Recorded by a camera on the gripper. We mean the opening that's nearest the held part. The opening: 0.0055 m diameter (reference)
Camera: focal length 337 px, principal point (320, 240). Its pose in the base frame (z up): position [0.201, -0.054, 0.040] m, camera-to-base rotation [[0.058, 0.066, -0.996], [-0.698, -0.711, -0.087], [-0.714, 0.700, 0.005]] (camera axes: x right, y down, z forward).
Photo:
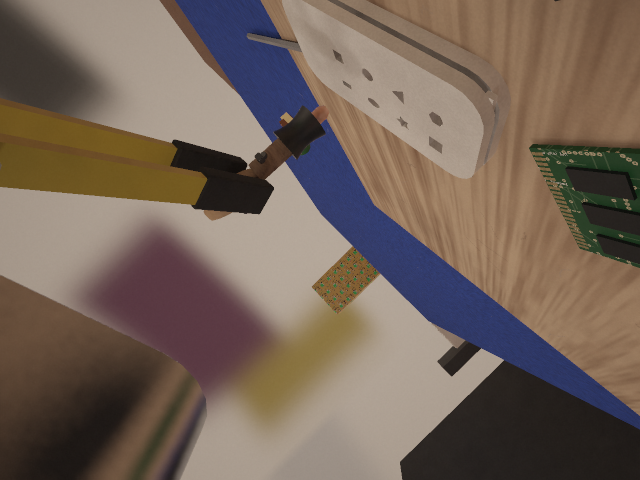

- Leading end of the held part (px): (326, 108)
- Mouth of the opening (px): (367, 75)
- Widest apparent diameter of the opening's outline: 15 px
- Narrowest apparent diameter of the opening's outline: 6 px
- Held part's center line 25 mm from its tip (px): (276, 154)
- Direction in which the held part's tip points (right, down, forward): [0.75, -0.66, -0.06]
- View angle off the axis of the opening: 67 degrees
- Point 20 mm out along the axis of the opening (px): (328, 113)

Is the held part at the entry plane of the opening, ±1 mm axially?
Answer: No
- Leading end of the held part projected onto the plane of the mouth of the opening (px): (363, 72)
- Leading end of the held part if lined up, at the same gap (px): (330, 111)

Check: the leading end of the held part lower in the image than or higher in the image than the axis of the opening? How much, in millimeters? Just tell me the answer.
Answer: 2 mm higher

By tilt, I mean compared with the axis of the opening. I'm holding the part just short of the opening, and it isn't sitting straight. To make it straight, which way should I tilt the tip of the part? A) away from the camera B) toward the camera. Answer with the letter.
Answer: A

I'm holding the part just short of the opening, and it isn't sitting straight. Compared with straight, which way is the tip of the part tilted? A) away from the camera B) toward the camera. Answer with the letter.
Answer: B

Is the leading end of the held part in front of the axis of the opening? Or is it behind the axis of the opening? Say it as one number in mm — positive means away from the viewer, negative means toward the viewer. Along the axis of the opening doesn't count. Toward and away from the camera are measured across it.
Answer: 1

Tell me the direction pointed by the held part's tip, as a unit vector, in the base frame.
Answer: [0.06, -0.05, -1.00]

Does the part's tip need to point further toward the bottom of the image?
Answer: No

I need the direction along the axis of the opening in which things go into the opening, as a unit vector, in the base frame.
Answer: [0.00, 0.00, -1.00]
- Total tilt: 4 degrees
